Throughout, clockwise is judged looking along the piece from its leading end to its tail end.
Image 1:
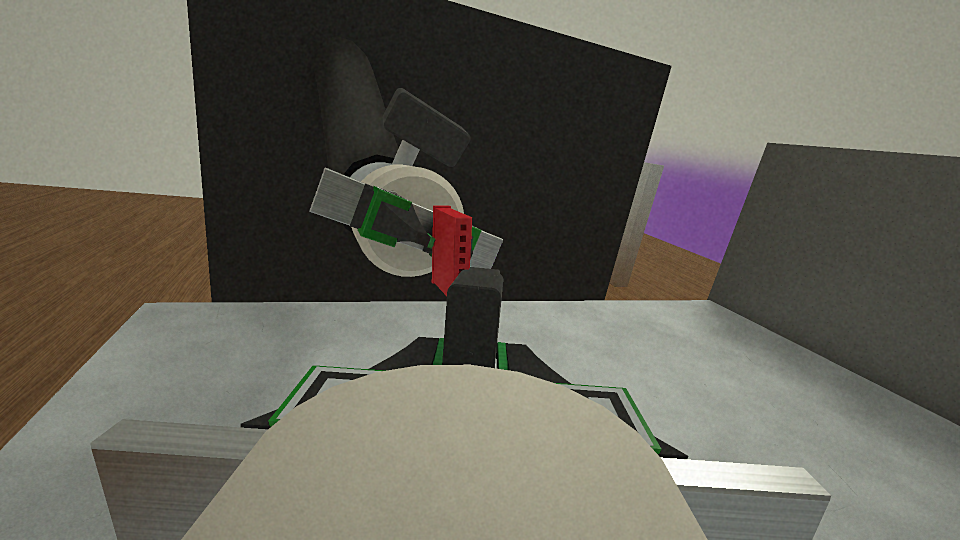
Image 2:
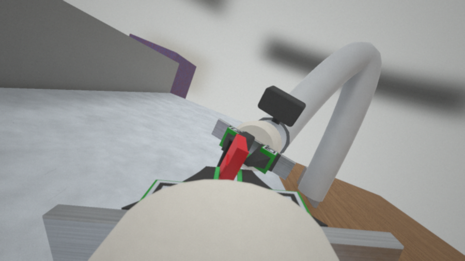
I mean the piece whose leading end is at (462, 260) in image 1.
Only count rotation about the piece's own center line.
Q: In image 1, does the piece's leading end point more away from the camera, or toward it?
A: toward

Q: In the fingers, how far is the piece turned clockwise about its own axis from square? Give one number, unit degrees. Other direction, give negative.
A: -21.2

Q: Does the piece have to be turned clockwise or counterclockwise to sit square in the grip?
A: clockwise
